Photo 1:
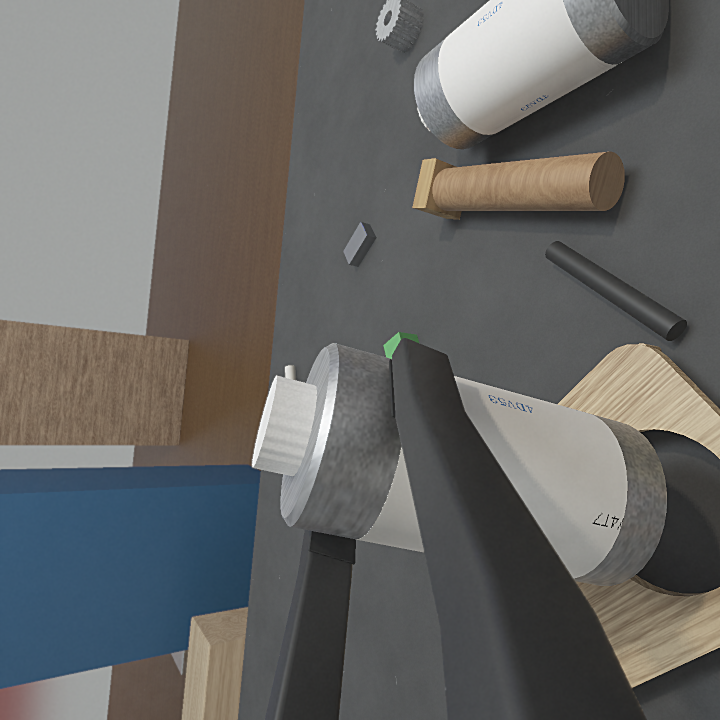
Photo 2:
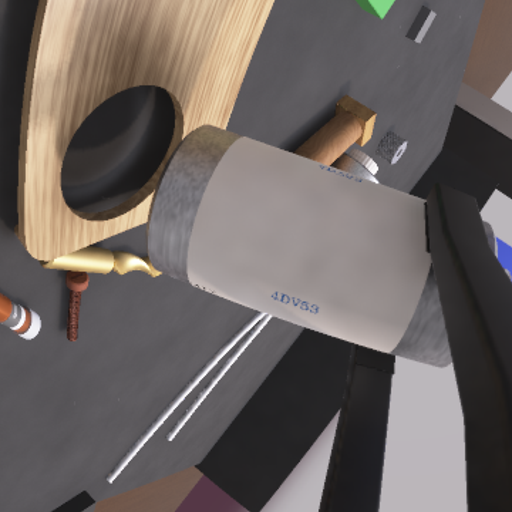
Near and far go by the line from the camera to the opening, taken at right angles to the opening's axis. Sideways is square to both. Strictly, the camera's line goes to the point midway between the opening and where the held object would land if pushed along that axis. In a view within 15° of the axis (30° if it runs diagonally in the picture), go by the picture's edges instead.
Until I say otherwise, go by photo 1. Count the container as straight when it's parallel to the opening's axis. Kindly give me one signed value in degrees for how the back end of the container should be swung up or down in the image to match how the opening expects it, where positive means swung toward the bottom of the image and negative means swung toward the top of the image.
+16°
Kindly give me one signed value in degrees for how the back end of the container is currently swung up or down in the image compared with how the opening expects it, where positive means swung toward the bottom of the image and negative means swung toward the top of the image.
-16°
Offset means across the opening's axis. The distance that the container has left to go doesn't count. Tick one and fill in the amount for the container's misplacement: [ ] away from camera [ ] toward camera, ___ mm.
Away from camera, 1.4 mm
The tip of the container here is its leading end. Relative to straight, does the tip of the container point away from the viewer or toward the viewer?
toward
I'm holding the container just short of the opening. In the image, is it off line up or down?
up
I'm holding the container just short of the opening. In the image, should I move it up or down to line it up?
down
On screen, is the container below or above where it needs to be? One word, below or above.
above
